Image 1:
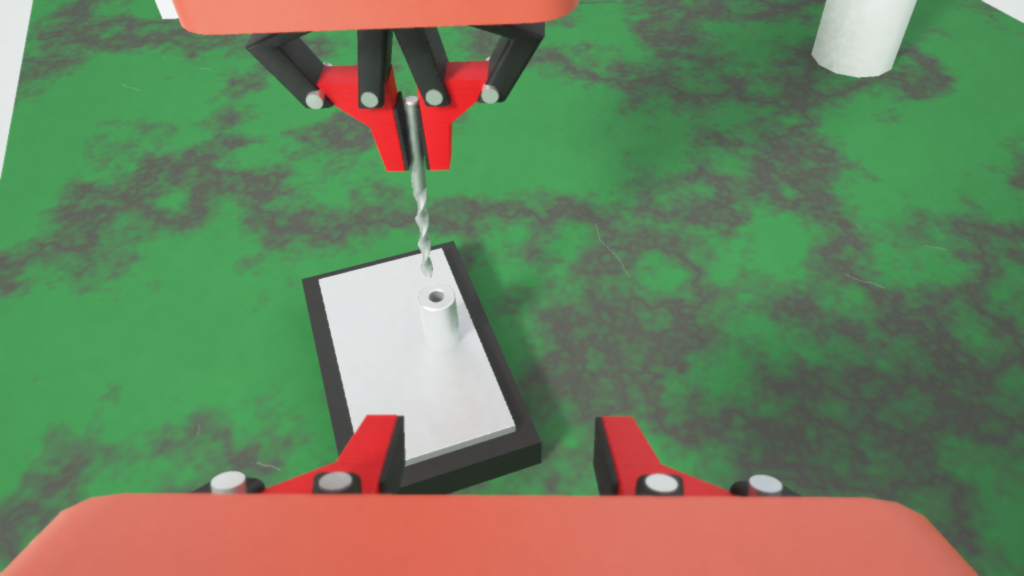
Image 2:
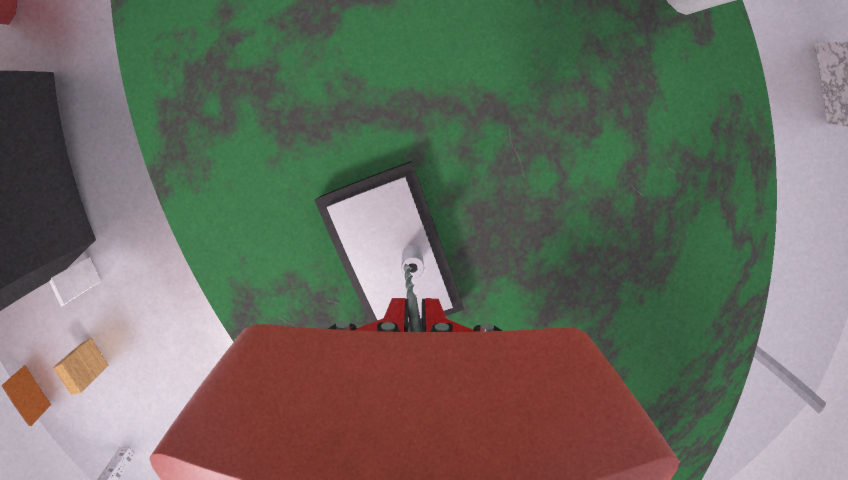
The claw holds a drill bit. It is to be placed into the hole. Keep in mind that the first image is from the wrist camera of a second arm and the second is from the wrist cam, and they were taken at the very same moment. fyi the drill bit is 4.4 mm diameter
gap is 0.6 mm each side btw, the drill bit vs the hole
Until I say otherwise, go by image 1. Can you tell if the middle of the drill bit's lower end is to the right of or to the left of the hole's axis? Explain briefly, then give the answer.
Leading end at (427, 274), hole at (436, 295)
Gap along the axis ≈ 7.0 mm
Pushed straight in, it lands at (429, 288)
Its miss has a component of 6.0 px to the left
Scale that way ≈ 2.84 px/mm
Offset = 6.0 / 2.84 = 2.1 mm
=> left
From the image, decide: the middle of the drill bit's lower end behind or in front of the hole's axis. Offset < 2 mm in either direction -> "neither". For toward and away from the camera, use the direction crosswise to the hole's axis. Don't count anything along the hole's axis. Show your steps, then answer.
Image 1: leading end at (427, 274), hole at (436, 295)
Image 2: leading end at (407, 266), hole at (412, 268)
Let g be the gap along the axis, d the offset away from image 1's camera, and s the offset to the right in image 1
s ≈ -2.1 mm
In image 1 it looks 8.0 mm out along the axis: 0.69 g + 0.72 d = 8.0
In image 2 it looks -1.0 mm out along the axis: 0.38 g - 0.91 d - 0.16 s = -1.0
Solving: g = 7.0 mm, d = 4.4 mm
=> behind
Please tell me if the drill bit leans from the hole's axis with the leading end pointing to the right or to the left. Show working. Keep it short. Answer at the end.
Leading end at (427, 274)
50 mm back along its center line: (416, 156)
If it were straight, that would be at (408, 157)
The difference has a component of 8.5 px to the right
At about 3.35 px/mm, that's 8.5 / 3.35 = 2.5 mm
Its back end leans asin(2.5 / 50) = 3° that way, so its leading end points to the left
=> left
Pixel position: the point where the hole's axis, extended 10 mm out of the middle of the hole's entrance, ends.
(433, 276)
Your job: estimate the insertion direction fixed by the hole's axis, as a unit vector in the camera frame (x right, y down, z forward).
[0.02, 0.69, 0.72]
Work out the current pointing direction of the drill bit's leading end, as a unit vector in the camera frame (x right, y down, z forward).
[-0.03, 0.70, 0.72]
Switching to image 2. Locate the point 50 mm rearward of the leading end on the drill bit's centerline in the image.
(413, 311)
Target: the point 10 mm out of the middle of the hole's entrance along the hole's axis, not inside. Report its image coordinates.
(412, 275)
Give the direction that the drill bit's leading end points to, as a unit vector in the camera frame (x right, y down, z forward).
[-0.10, -0.29, 0.95]
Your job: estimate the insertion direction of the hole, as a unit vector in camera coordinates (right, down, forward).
[-0.05, -0.30, 0.95]
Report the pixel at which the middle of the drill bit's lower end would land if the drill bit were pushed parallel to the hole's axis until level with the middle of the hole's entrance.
(407, 261)
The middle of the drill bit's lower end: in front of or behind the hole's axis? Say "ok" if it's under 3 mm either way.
in front
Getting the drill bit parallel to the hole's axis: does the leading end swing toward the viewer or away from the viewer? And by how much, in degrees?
0°
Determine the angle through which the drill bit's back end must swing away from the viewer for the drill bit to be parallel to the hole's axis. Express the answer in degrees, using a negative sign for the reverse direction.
0
